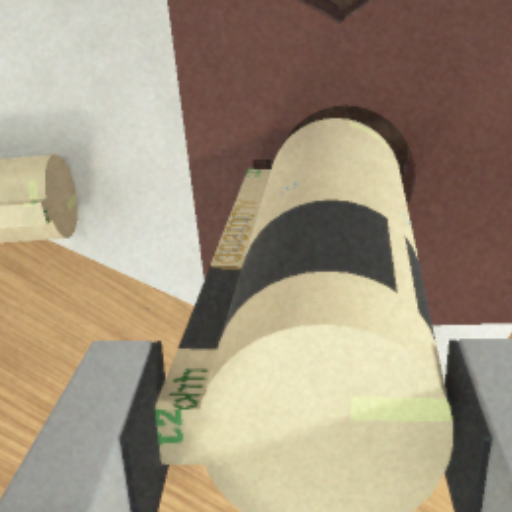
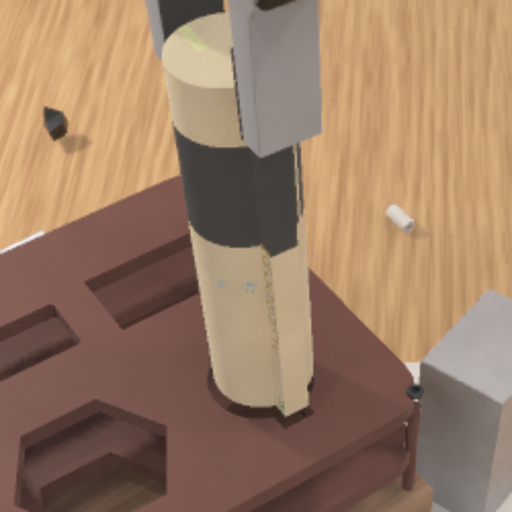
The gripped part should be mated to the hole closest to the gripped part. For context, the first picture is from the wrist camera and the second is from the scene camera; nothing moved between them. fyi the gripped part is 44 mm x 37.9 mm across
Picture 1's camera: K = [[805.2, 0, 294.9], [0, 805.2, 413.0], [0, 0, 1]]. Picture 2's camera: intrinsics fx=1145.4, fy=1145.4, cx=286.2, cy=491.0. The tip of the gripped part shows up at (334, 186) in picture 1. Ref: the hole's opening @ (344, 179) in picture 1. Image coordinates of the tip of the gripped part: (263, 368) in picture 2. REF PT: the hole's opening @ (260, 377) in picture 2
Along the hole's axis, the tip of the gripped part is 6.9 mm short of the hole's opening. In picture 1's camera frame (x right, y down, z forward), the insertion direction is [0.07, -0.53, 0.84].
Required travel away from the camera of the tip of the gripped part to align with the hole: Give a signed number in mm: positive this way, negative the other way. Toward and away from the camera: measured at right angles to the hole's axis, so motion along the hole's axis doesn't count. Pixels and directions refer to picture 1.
0
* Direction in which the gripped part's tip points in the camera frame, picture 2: [0.06, 0.60, 0.80]
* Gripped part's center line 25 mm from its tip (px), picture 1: (333, 213)

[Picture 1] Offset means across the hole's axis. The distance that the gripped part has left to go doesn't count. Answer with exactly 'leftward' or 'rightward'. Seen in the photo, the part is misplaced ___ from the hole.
leftward

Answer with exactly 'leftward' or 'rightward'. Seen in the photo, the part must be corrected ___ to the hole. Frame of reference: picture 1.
rightward
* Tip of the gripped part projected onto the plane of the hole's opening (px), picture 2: (264, 381)
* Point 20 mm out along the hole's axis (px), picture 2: (257, 340)

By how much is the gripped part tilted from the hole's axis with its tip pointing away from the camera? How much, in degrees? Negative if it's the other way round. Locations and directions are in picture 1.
1
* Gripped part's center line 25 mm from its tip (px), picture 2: (258, 321)
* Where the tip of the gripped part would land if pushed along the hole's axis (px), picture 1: (335, 179)
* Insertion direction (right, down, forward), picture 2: [0.04, 0.59, 0.81]

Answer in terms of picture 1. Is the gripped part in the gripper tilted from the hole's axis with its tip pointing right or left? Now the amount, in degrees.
1° left
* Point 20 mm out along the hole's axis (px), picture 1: (342, 199)

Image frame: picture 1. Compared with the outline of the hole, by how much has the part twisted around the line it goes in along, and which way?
Clockwise, 3°.

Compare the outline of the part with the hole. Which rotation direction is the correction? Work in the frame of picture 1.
Counterclockwise

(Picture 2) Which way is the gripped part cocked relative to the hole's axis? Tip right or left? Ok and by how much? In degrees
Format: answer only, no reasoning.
1° right
